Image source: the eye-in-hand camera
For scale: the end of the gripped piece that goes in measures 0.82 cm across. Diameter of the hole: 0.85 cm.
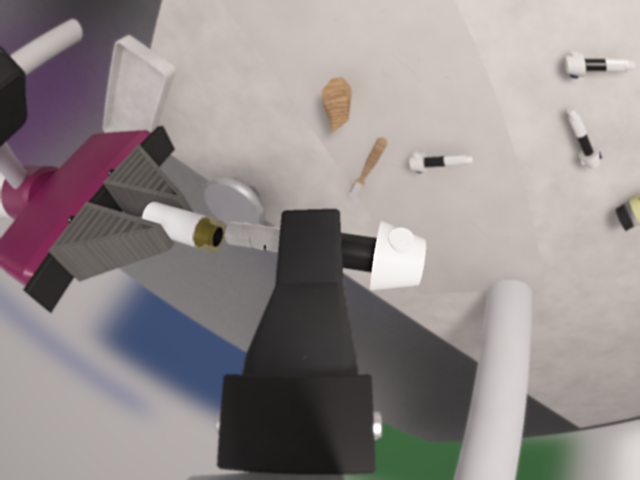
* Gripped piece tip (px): [230, 232]
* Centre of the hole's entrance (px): [217, 236]
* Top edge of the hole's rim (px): [220, 226]
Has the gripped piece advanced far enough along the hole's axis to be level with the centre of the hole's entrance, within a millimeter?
No
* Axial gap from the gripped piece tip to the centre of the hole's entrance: 11.0 mm
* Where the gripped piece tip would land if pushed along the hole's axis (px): [205, 225]
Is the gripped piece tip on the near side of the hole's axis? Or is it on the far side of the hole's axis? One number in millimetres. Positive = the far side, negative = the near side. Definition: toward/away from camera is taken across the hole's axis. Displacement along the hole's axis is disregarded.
-12.2
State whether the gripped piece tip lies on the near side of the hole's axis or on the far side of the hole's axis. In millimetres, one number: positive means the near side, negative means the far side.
12.2
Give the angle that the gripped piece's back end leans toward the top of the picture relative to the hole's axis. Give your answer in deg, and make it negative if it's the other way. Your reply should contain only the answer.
6
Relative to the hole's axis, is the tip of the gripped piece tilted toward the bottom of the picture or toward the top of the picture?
Down
